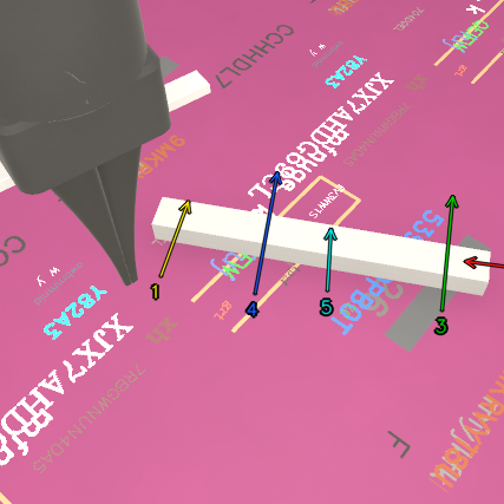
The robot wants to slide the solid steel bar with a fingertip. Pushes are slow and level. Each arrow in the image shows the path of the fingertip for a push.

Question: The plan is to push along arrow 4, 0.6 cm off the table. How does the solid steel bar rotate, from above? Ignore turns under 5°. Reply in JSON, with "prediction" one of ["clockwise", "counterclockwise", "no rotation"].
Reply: {"prediction": "clockwise"}

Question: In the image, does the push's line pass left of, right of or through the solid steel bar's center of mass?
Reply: Left of it

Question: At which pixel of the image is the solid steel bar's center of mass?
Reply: (318, 244)

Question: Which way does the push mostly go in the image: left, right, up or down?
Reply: up

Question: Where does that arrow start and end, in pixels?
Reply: From (255, 293) to (277, 173)
